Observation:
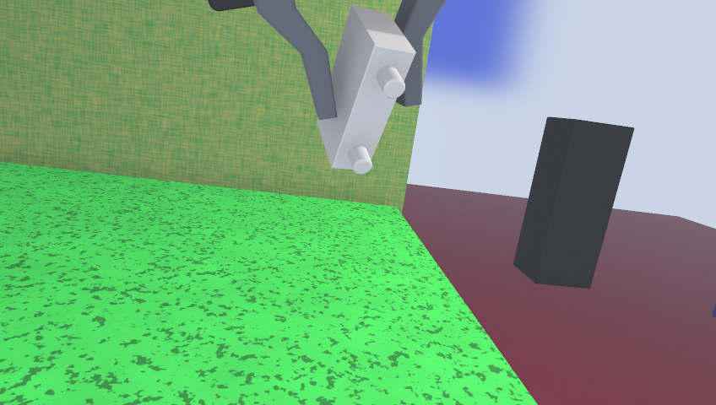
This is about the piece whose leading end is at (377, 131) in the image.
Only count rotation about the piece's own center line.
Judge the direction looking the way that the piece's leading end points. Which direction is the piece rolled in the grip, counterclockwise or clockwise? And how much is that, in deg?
21.0° counterclockwise

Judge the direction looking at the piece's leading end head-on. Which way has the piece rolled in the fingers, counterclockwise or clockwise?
Clockwise
